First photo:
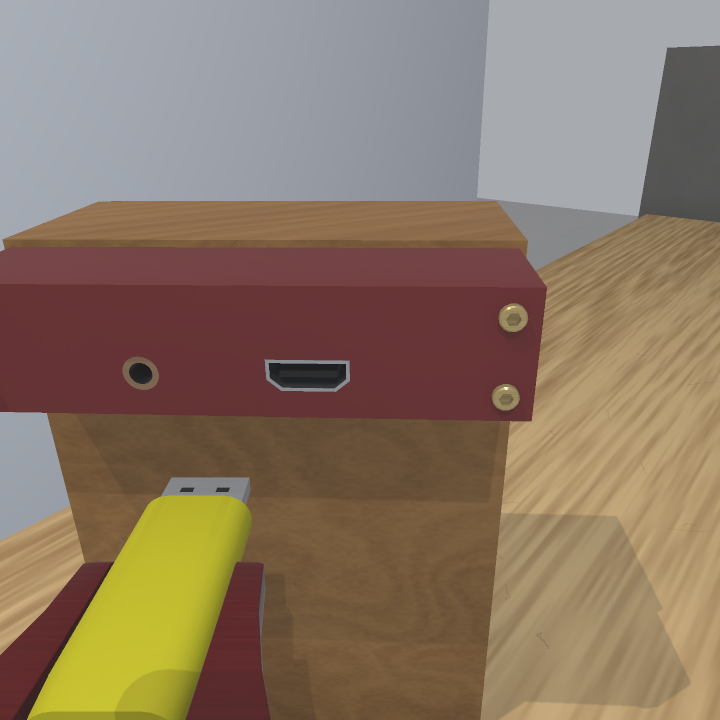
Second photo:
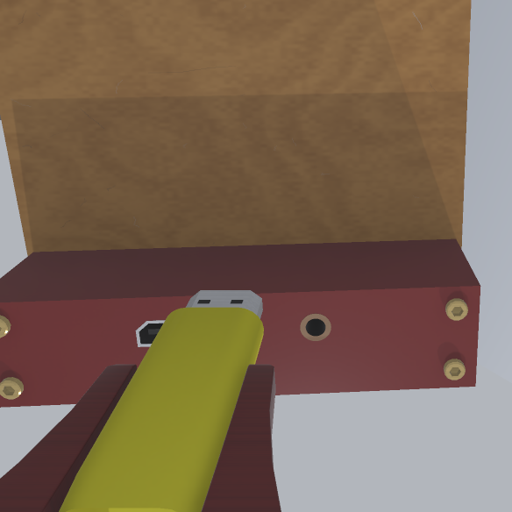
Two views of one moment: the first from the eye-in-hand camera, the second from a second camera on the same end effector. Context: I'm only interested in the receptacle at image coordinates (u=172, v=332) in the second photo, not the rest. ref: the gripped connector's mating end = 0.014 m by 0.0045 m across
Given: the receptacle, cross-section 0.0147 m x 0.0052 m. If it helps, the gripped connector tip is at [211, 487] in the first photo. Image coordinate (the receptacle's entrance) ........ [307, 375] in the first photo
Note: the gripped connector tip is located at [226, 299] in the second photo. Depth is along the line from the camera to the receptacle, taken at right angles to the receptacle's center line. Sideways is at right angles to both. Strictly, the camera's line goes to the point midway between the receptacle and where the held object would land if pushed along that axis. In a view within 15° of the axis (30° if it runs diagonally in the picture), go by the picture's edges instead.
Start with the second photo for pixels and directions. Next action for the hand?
Swing the gripped connector's back end 5.0° nearer to the camera, pivoting on its tip. Shift the gripped connector 0.0075 m to the left and 0.0213 m further from the camera. Then slide it straight in.
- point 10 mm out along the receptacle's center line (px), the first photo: [299, 400]
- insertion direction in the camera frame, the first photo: [0.05, -0.41, 0.91]
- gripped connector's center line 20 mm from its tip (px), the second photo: [198, 367]
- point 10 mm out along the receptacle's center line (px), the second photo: [158, 358]
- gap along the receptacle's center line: 0.0145 m
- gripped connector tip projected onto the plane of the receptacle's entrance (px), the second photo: [238, 267]
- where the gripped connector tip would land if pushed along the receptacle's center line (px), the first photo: [232, 444]
